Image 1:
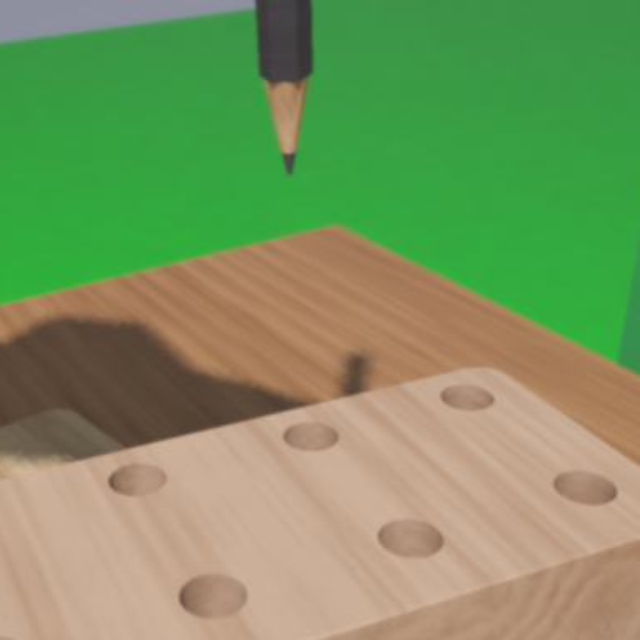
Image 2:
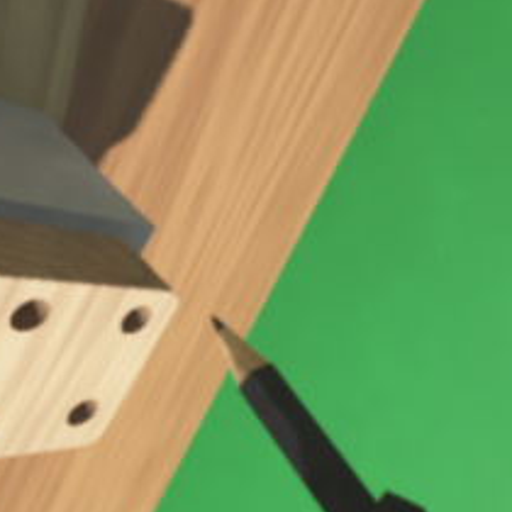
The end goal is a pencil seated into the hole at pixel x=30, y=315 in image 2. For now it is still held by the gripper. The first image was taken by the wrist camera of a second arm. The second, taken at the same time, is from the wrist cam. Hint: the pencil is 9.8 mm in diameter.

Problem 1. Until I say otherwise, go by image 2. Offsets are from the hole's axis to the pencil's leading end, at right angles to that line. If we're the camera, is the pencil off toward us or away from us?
toward us
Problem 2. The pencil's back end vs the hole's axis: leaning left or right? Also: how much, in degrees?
left, 6°
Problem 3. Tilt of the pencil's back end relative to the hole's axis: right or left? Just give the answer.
left
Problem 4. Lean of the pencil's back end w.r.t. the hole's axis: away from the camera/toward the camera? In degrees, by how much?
toward, 2°
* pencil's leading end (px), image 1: x=289, y=174
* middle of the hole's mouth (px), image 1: x=310, y=436
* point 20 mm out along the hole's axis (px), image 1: x=313, y=337
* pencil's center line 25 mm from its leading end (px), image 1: x=284, y=41
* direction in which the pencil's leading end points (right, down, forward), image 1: [0.09, 0.81, 0.58]
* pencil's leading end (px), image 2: x=212, y=316
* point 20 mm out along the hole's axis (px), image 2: x=70, y=368
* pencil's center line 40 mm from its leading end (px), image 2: x=317, y=461
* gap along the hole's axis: 39 mm
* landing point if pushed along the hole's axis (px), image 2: x=119, y=218
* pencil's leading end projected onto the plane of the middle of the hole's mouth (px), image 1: x=287, y=358
